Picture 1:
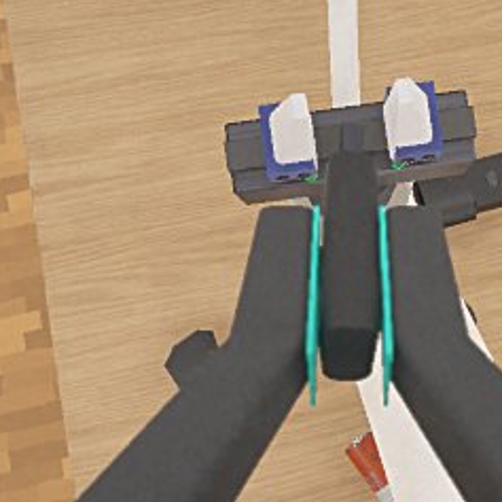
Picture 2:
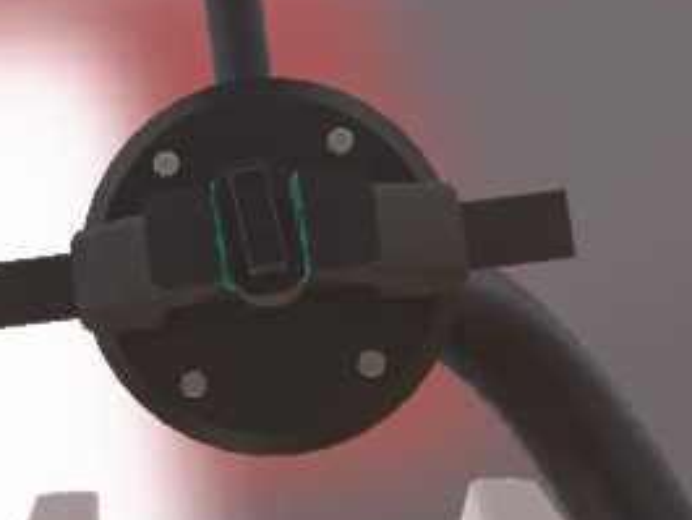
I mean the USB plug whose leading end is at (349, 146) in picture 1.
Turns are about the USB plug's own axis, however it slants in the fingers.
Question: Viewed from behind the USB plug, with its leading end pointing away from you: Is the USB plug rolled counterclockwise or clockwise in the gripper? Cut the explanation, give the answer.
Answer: clockwise
